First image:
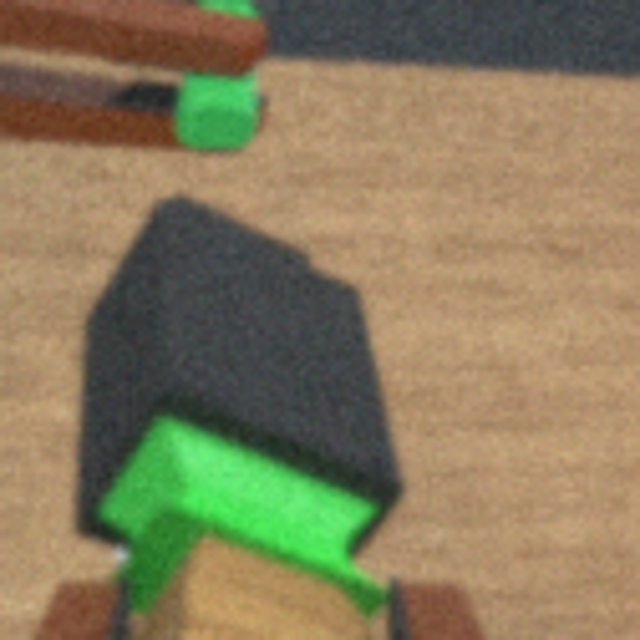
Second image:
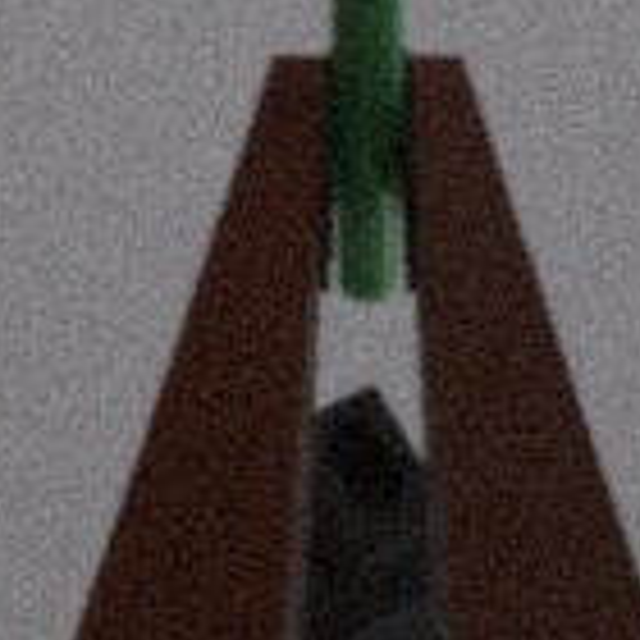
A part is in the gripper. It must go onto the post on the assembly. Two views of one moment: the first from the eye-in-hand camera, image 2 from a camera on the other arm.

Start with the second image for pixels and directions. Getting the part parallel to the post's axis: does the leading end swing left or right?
left

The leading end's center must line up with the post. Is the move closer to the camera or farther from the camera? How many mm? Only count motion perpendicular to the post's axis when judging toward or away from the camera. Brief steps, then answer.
The second image: leading end at (366, 465), post at (367, 255)
The first image: leading end at (219, 263), post at (215, 127)
Let g be the gap along the axis, d the offset away from the second image's camera, and s the offset to the right in the second image
s ≈ -0.2 mm
In the second image it looks 23.6 mm out along the axis: 0.6 g - 0.8 d = 23.6
In the first image it looks 1.5 mm across the axis (right is positive): 1.0 d - 0.08 s = 1.5
Solving: g = 41.3 mm, d = 1.5 mm
=> 1.5 mm closer

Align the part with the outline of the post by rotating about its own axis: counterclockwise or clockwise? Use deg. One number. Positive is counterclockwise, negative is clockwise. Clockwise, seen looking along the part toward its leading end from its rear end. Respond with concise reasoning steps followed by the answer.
Across its leading end, its midline runs from (319, 490) to (411, 441)
Matched to the post, that would run from (313, 463) to (418, 467)
So it's rolled about 30° clockwise
=> 30

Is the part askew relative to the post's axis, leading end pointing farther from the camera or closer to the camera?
closer
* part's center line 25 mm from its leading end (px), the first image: (229, 390)
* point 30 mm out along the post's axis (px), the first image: (209, 219)
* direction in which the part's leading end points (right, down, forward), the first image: [-0.07, -0.57, 0.82]
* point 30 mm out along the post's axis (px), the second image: (367, 423)
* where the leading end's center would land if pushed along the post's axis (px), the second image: (365, 242)
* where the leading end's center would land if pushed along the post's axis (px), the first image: (226, 129)
